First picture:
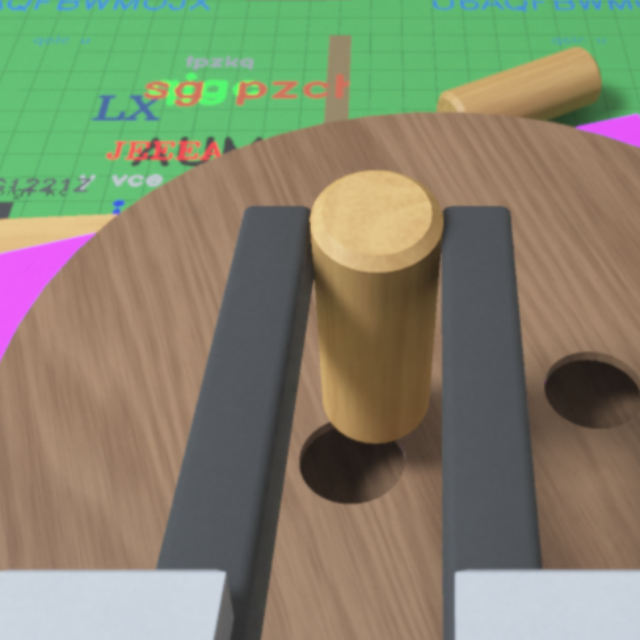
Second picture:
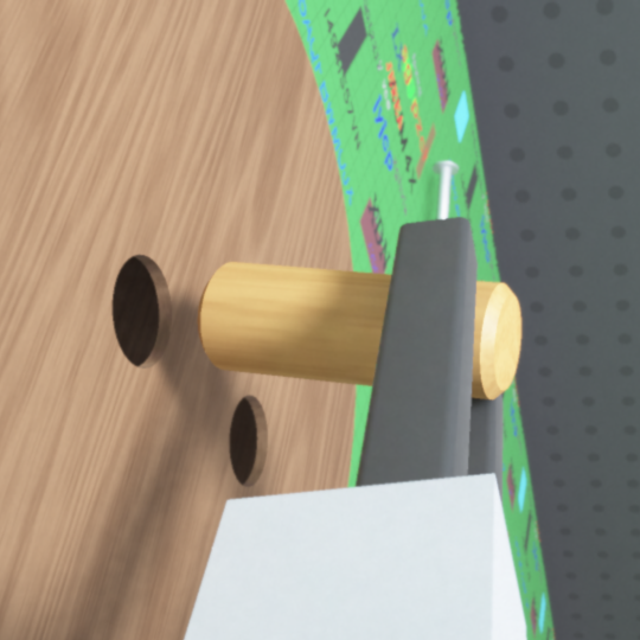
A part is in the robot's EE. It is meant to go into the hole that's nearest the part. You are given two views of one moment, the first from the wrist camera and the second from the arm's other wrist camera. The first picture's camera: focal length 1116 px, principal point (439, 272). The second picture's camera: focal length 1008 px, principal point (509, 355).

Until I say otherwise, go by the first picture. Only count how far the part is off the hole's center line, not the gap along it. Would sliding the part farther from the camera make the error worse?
Yes
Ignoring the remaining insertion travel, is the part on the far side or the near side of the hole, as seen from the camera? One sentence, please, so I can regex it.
It is on the far side.
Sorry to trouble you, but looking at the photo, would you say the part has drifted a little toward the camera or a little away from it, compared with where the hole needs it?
away
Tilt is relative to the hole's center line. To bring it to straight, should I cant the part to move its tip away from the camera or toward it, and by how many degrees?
Tip toward the camera, 8°
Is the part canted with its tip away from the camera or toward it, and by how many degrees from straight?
Tip away from the camera, 8°
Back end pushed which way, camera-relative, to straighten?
Away from the camera.
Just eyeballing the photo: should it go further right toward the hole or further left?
It should go further left.
